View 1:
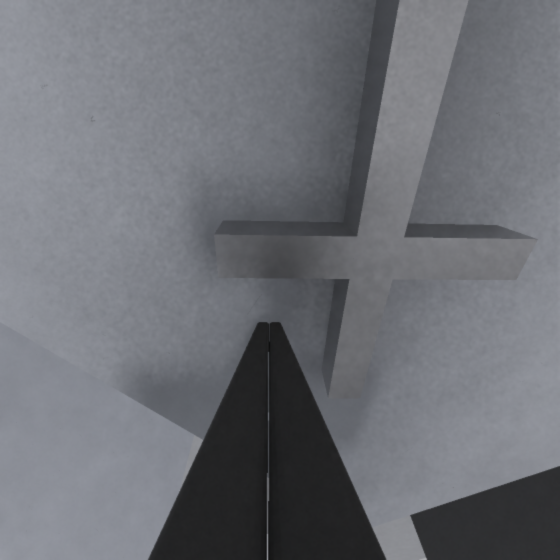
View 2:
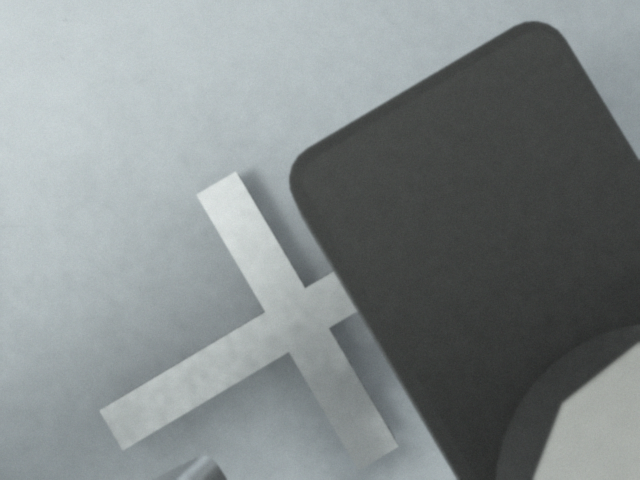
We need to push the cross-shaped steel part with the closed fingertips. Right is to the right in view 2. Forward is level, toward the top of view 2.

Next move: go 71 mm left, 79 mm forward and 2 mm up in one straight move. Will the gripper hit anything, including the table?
Yes
